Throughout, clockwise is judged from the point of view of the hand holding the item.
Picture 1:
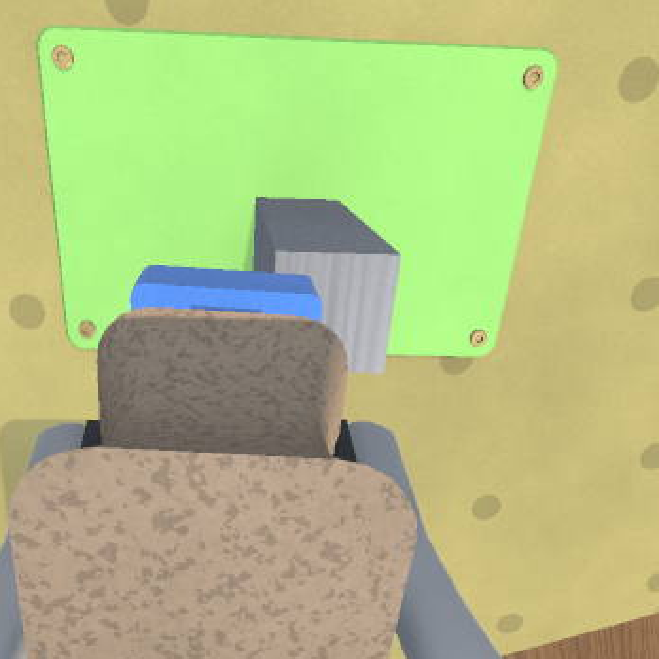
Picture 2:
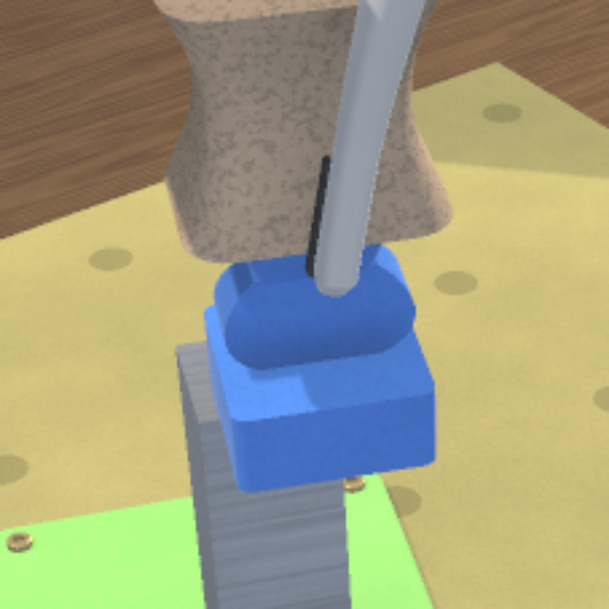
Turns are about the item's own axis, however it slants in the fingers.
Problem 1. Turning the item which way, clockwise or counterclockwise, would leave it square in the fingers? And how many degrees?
Counterclockwise, 2.9 degrees
